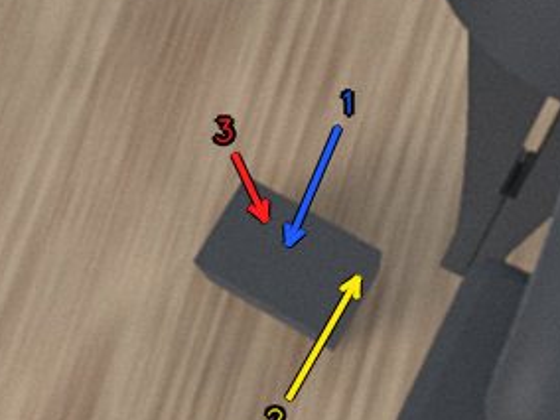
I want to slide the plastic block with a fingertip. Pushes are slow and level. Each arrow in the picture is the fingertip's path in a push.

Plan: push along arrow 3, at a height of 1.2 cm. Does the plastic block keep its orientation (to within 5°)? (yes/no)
yes
